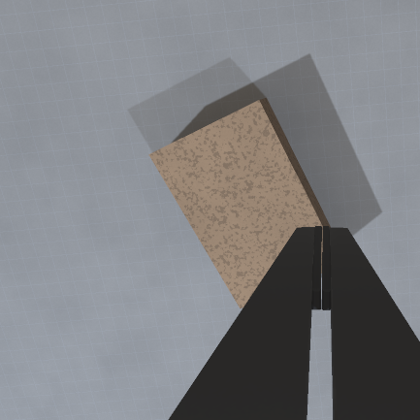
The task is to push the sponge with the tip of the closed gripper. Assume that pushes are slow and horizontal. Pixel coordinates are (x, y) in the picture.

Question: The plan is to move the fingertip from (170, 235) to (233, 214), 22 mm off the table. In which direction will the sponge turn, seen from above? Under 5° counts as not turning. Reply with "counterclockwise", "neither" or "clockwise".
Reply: neither
